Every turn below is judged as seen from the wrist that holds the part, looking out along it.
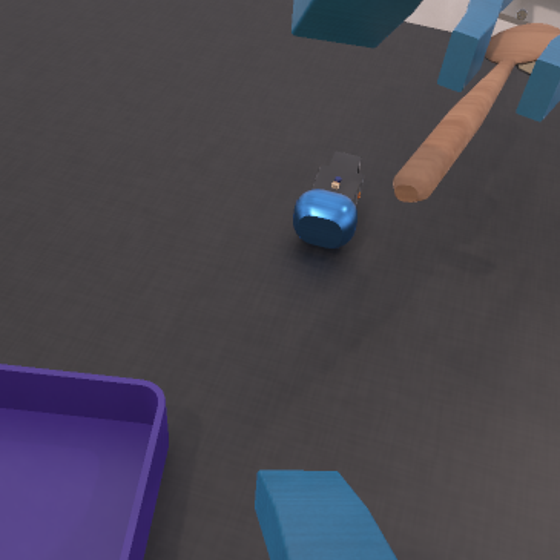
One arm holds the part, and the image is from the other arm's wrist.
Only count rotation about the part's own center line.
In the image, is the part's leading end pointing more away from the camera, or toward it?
Toward
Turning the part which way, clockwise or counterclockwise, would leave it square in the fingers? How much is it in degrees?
18° counterclockwise
